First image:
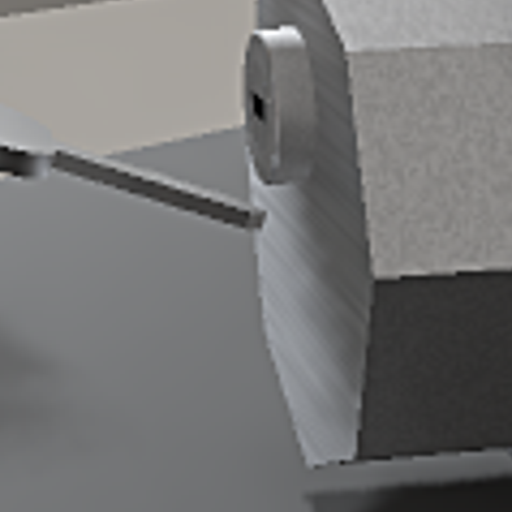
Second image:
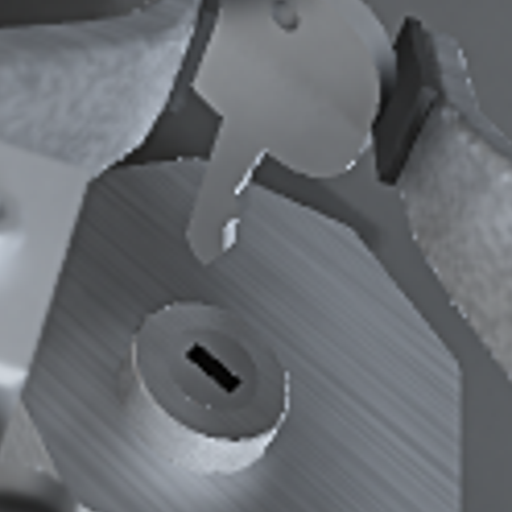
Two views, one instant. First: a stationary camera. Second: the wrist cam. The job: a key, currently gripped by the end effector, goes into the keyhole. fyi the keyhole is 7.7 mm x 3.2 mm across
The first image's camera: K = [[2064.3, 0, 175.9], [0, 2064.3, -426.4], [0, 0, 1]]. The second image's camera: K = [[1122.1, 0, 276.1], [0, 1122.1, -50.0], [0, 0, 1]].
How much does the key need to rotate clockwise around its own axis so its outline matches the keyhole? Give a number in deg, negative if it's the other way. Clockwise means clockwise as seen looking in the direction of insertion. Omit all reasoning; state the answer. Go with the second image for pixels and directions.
-1
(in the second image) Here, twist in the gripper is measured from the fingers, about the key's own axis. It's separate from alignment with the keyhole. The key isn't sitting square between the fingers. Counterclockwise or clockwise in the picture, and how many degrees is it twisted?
Clockwise, 29°
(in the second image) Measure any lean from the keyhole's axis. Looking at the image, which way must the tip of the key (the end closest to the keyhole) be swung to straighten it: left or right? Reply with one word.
left
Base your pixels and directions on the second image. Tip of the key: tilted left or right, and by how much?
Right by 4°
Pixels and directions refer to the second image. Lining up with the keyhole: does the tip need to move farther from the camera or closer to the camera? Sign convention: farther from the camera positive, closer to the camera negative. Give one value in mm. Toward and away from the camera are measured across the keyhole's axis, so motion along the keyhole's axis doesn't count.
-15.5
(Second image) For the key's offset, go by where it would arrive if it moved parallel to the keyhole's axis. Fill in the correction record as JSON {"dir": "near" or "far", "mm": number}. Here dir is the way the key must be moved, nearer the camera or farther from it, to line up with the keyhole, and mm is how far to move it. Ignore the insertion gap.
{"dir": "near", "mm": 15.5}
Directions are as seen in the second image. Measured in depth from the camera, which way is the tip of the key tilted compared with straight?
Away from the camera
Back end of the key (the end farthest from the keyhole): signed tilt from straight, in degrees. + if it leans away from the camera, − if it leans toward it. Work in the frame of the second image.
-20°
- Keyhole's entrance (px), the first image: (258, 107)
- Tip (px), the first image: (262, 219)
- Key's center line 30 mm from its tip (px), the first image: (63, 156)
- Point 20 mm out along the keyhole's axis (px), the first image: (124, 115)
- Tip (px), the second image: (205, 255)
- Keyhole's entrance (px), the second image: (213, 368)
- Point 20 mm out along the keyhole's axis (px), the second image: (275, 260)
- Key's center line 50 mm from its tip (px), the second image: (284, 32)
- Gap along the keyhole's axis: 2.4 mm
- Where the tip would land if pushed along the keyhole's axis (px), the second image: (199, 267)
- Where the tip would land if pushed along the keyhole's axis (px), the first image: (278, 218)
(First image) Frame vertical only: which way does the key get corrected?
Toward the top
